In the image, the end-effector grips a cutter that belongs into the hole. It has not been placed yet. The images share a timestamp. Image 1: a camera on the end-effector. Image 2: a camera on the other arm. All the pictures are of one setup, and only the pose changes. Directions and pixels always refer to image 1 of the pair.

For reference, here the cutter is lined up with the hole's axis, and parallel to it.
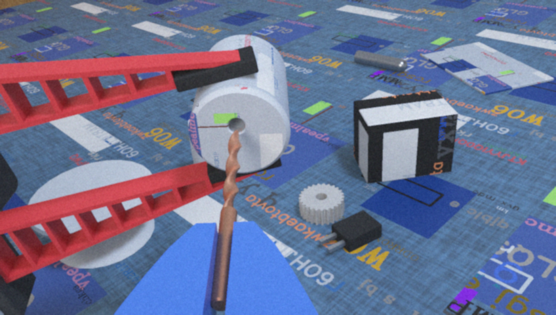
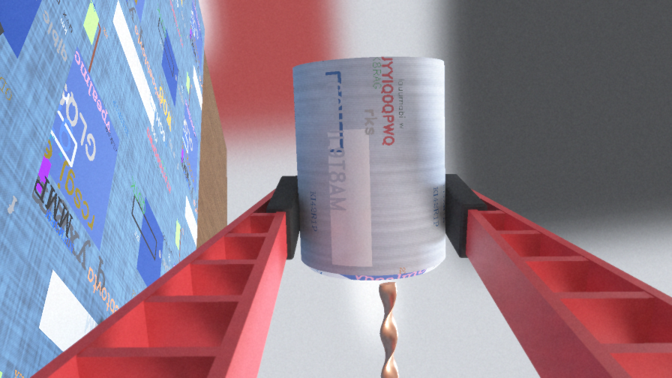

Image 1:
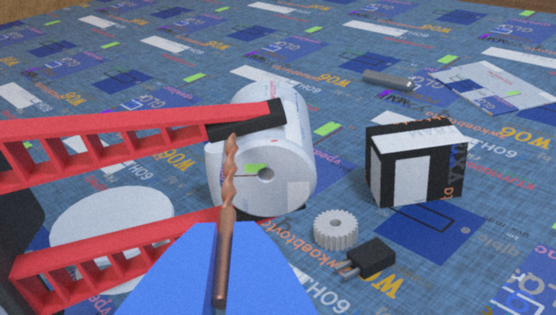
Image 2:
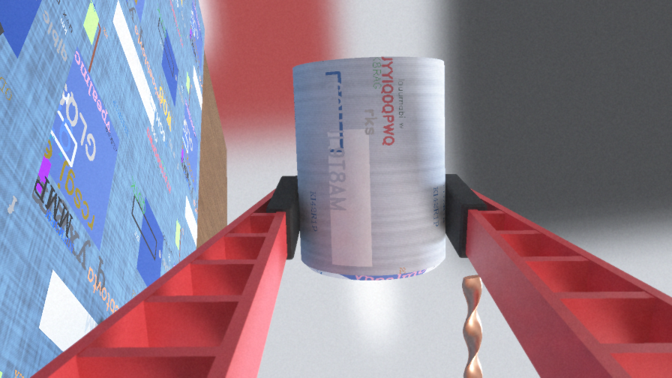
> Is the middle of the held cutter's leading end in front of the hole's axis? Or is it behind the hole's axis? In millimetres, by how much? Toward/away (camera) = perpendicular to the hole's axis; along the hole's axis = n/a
16 mm in front

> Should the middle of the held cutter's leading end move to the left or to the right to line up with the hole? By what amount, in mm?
12 mm right
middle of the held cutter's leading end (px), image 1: (232, 138)
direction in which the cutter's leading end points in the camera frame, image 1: [-0.04, -0.55, 0.83]
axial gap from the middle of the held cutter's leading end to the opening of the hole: 3 mm

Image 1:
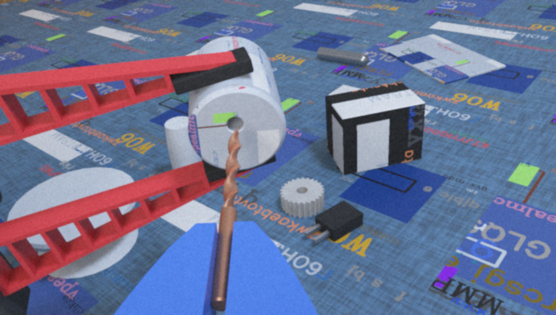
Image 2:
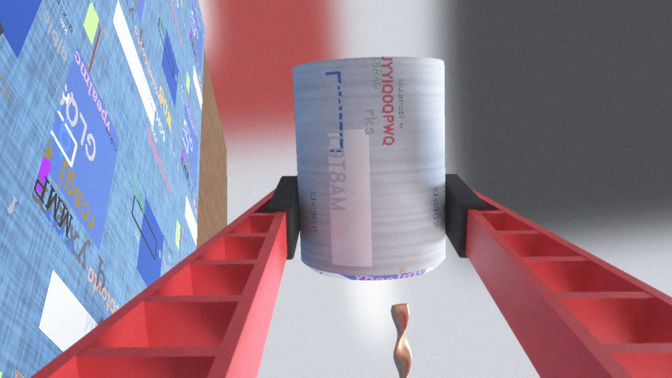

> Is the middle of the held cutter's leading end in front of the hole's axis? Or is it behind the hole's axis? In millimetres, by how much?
3 mm in front

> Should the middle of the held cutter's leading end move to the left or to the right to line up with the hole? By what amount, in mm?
0 mm
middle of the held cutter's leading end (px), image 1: (235, 135)
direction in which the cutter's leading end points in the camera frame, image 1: [-0.02, -0.57, 0.82]
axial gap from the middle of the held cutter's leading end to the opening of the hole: 12 mm

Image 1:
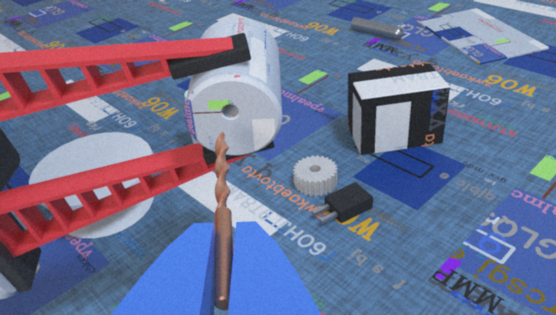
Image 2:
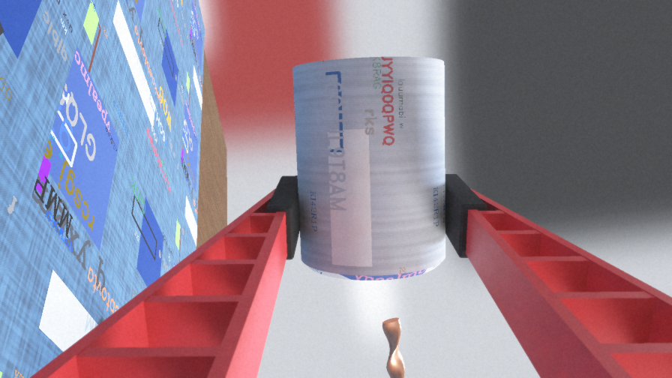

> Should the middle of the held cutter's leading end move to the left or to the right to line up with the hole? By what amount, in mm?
2 mm right
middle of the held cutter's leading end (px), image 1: (221, 137)
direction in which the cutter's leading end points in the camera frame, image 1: [-0.10, -0.56, 0.82]
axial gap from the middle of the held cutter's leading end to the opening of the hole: 15 mm

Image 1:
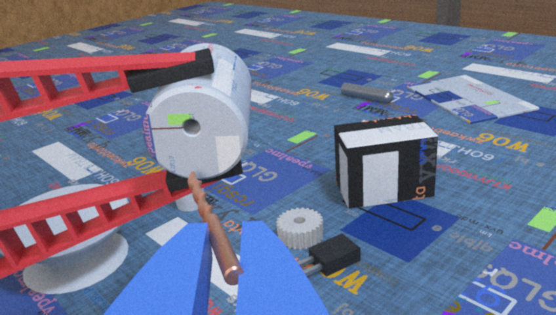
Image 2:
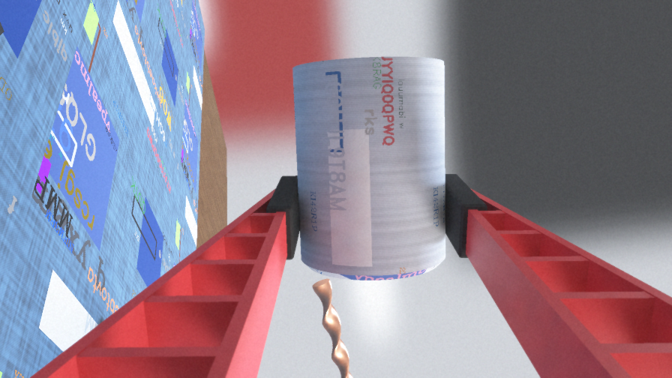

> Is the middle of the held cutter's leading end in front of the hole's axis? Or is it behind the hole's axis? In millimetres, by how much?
16 mm behind

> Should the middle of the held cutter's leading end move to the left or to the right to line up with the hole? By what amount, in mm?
4 mm left
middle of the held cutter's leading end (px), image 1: (192, 177)
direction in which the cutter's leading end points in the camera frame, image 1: [-0.29, -0.27, 0.92]
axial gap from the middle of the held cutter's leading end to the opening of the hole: 4 mm

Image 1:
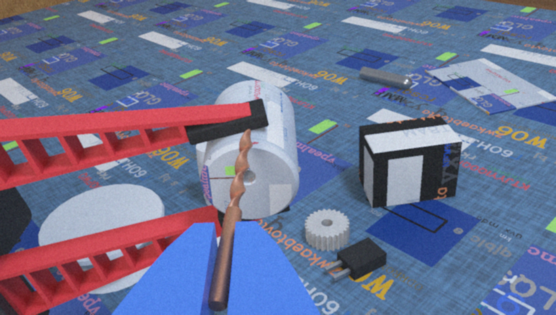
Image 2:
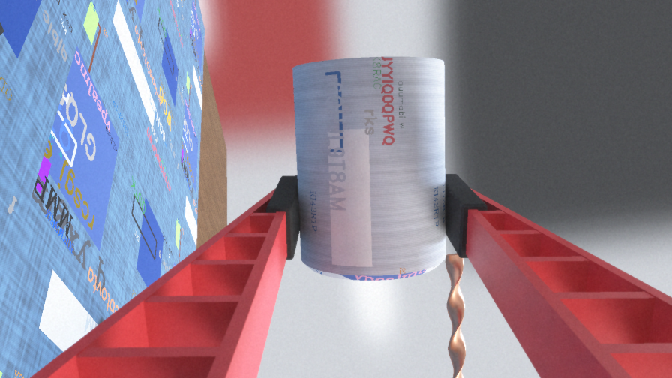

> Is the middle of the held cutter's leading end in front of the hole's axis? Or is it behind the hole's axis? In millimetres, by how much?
18 mm in front
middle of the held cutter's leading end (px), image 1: (247, 134)
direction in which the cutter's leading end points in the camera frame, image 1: [0.05, -0.58, 0.81]
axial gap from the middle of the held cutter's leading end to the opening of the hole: 0 mm
